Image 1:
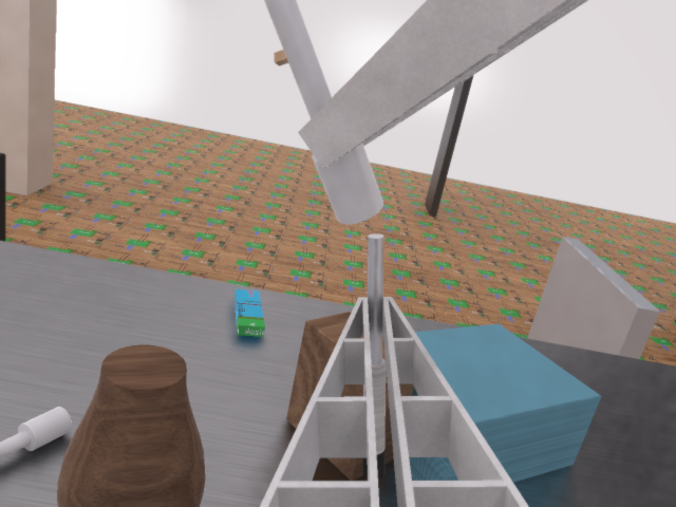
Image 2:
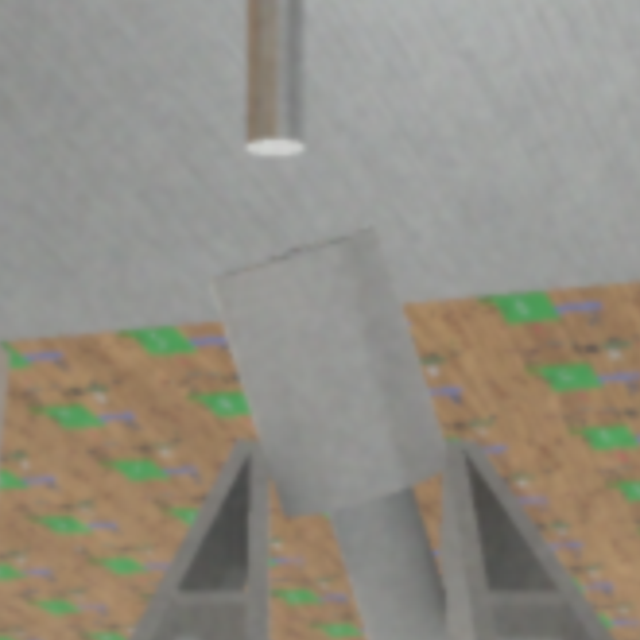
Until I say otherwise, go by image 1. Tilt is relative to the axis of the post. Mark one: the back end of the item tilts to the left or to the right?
left
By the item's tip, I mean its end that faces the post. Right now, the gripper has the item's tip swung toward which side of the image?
Right
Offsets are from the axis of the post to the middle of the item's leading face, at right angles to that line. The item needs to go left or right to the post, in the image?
Right
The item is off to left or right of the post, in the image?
Left
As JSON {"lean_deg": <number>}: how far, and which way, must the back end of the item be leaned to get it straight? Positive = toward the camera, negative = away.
{"lean_deg": -12.9}
